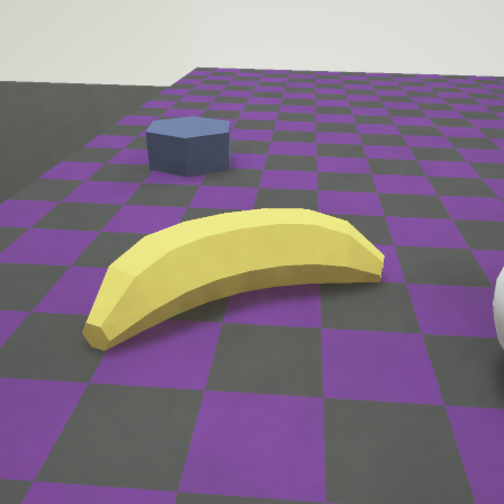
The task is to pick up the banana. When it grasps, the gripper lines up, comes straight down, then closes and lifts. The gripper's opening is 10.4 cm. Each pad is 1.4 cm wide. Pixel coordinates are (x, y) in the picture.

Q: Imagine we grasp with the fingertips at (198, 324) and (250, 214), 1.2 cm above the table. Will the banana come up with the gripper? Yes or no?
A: Yes
